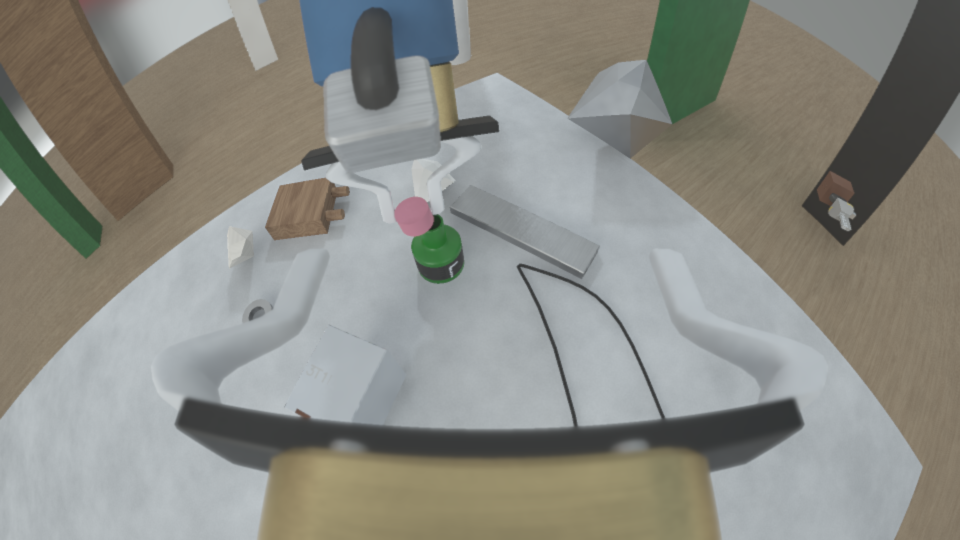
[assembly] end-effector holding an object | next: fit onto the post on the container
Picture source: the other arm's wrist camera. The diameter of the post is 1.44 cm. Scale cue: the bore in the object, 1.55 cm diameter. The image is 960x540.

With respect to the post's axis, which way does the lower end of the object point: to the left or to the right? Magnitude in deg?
Right, 7°

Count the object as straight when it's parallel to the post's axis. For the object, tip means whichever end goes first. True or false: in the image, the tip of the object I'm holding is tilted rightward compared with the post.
True
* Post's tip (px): (430, 222)
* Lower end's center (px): (417, 222)
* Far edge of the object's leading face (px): (414, 210)
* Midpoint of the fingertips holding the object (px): (414, 217)
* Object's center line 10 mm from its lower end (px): (411, 211)
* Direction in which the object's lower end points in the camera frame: [0.15, 0.49, 0.86]
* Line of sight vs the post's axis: 41°
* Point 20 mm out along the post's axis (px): (425, 198)
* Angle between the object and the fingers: 26°
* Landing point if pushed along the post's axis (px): (417, 224)
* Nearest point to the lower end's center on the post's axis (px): (430, 219)
